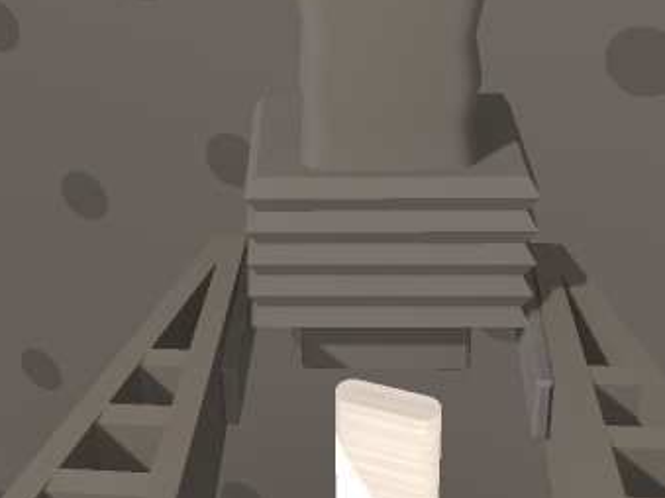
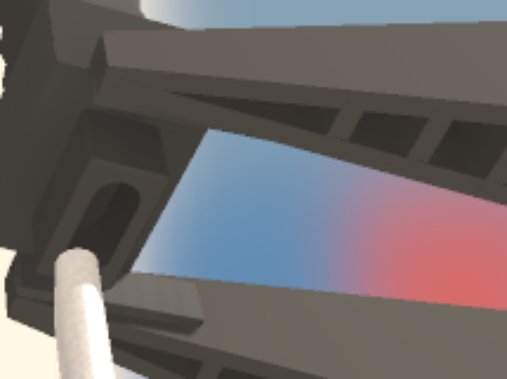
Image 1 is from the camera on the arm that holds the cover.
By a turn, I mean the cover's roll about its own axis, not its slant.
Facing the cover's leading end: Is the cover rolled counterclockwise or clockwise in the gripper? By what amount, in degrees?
clockwise, 3 degrees
